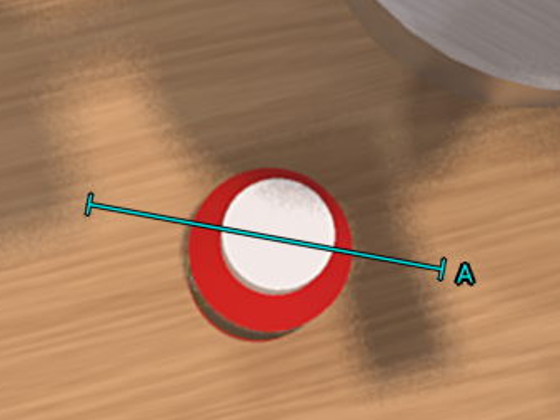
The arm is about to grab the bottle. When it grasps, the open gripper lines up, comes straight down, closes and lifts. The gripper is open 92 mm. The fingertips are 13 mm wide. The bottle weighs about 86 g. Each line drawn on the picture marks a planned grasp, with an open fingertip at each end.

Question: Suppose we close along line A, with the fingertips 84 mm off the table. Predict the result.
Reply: It's held firmly, and lifts cleanly.
